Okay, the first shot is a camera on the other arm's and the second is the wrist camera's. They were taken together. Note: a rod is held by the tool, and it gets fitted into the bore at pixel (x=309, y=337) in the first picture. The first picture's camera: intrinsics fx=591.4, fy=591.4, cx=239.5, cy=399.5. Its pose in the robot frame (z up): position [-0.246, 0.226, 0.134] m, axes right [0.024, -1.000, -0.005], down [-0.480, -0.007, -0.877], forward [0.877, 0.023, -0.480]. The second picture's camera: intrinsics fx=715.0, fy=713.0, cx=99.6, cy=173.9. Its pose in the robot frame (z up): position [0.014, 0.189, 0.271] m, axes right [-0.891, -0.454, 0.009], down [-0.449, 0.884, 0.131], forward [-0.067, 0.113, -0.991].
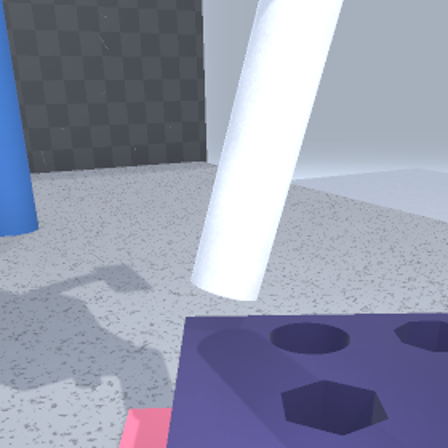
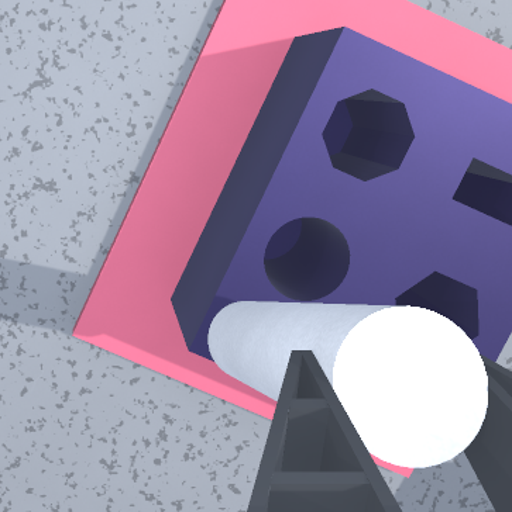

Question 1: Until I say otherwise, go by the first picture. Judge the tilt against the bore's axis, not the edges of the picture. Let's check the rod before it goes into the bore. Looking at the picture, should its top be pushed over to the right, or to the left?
Left
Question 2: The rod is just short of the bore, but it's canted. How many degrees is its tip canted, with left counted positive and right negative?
+15.4°
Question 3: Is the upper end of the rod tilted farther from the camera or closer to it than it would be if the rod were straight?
farther
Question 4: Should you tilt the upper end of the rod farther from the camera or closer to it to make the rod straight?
closer
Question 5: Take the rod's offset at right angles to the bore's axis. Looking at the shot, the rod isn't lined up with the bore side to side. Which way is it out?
Left
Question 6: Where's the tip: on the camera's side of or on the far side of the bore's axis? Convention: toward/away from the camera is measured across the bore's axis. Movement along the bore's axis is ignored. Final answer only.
far side
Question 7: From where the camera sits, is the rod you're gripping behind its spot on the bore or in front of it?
Behind
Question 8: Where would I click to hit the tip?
(224, 289)
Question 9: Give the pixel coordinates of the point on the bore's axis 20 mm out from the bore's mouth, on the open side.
(312, 276)
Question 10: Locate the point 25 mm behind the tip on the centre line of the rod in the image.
(244, 212)
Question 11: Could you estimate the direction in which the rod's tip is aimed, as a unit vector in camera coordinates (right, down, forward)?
[-0.27, 0.90, 0.35]
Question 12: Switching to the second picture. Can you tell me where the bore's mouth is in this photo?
(307, 259)
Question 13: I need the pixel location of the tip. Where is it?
(246, 340)
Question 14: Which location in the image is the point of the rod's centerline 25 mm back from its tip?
(268, 346)
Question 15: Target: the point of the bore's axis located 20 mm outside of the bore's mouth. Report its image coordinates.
(328, 277)
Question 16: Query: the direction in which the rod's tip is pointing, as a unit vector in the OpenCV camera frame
[-0.02, 0.17, 0.99]
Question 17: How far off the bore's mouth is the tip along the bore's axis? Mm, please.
12.9 mm
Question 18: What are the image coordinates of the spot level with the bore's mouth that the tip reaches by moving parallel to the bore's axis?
(237, 324)
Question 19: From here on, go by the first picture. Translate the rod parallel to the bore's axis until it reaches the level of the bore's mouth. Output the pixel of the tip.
(224, 326)
